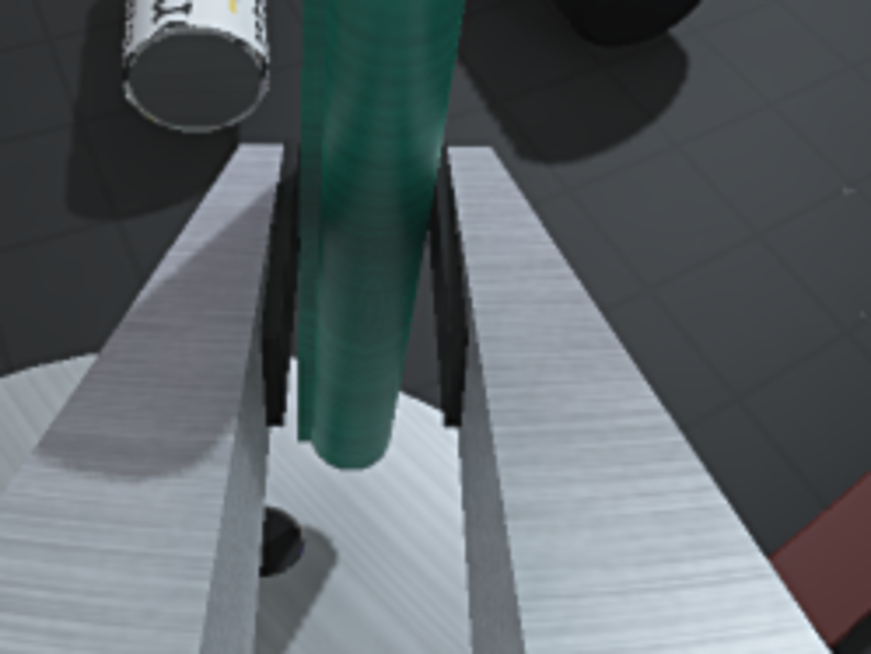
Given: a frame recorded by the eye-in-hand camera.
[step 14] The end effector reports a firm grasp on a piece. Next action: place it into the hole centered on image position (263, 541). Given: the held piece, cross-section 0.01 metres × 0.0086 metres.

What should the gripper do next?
Swing the piece's top 4.8 degrees away from the camera, pivoting on its lower end. Roll it 41.8 degrees counterclockwise, as seen from its top. Shift the piece 9 mm left and 9 mm toward the camera. Then push it straight in.
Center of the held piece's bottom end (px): (350, 435)
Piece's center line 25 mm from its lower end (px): (362, 326)
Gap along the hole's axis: 10 mm
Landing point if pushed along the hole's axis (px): (347, 476)
